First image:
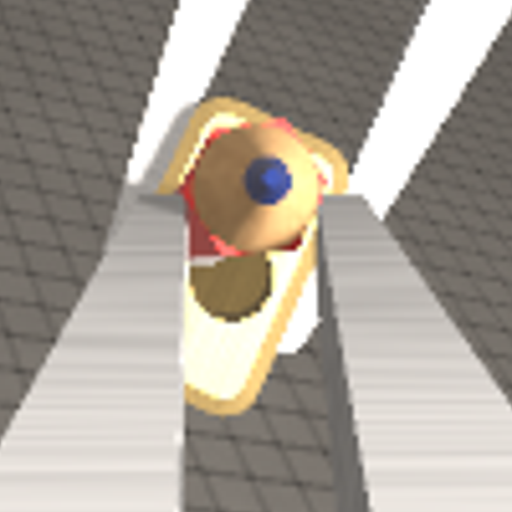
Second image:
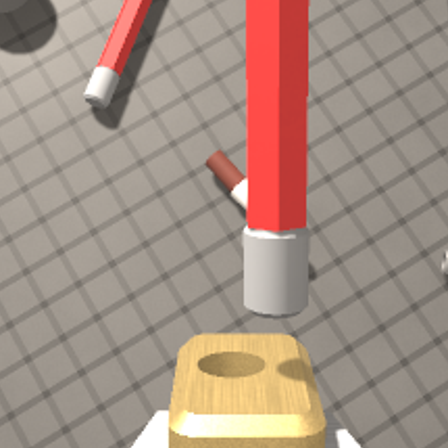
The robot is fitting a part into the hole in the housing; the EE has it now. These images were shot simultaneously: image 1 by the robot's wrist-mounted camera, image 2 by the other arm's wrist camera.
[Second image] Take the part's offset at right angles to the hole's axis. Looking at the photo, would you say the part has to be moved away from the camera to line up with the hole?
Yes
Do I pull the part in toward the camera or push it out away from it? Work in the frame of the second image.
Push it out away from the camera, 4 mm.
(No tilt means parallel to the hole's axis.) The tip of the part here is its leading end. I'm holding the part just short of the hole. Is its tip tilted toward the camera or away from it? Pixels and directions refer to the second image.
Away from the camera.
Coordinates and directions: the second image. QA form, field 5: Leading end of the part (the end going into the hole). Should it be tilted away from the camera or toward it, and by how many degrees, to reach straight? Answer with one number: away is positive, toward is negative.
-2°
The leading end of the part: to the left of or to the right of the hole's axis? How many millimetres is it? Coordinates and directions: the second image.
right, 7 mm
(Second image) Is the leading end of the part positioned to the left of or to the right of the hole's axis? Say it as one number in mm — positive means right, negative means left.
7
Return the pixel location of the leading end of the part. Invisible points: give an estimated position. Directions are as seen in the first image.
[199, 223]
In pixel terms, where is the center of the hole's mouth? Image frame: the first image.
[231, 277]
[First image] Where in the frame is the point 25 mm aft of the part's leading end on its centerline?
[206, 218]
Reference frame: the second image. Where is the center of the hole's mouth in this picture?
[231, 364]
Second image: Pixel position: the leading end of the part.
[275, 309]
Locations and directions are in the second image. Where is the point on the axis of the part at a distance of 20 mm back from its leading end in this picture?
[276, 176]
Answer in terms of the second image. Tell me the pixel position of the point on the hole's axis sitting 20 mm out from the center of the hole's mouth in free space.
[231, 238]
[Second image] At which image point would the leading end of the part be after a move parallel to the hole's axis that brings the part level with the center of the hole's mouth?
[275, 374]
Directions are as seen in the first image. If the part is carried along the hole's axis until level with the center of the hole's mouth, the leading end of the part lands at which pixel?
[198, 222]
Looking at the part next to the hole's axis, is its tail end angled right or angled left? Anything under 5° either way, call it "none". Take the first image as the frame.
none
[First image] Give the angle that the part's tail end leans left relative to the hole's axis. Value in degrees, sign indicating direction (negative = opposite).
-1
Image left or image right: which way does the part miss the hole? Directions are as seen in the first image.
Image left
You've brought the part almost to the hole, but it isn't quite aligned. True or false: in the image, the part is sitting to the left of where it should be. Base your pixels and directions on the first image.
True
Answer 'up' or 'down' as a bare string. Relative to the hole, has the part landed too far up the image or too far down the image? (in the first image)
up
